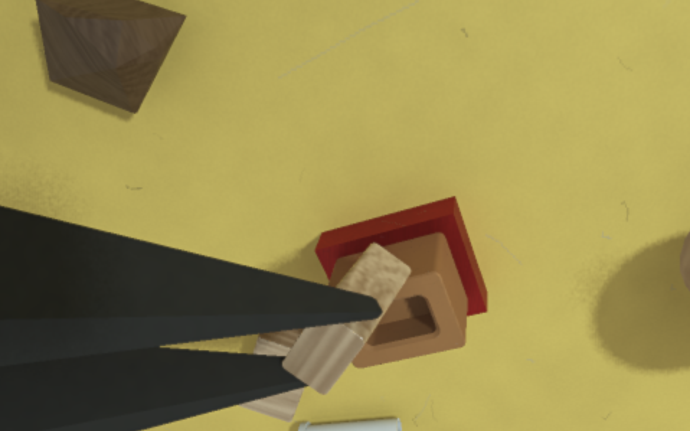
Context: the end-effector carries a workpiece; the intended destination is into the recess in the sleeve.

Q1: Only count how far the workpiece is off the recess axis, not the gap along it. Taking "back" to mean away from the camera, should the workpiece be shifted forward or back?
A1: back
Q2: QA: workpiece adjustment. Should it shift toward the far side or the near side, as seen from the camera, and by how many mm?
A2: Far side, 13.2 mm
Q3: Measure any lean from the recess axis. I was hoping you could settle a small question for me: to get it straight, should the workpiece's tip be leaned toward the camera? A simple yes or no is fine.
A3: Yes
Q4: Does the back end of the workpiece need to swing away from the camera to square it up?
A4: Yes
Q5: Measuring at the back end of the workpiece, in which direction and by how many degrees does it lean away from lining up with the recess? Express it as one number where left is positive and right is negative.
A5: +12°
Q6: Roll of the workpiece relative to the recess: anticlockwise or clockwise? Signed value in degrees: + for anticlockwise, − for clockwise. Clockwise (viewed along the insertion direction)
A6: 40
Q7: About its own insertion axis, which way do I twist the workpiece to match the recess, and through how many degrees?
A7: Clockwise, through 40 degrees.
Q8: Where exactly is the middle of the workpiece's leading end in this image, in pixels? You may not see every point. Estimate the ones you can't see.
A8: x=373, y=282
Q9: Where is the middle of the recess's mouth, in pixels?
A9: x=394, y=323
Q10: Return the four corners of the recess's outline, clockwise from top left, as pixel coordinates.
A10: x=350, y=313, x=422, y=296, x=437, y=334, x=367, y=349
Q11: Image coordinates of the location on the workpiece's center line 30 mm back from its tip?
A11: x=321, y=354
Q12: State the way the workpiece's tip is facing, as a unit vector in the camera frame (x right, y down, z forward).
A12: [0.29, -0.50, 0.81]
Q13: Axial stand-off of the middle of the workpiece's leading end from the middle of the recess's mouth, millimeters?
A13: 3.7 mm
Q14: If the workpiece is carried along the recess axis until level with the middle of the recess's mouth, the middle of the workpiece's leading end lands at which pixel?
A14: x=376, y=273
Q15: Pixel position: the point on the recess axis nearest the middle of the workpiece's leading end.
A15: x=392, y=333
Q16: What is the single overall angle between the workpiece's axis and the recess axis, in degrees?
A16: 12°
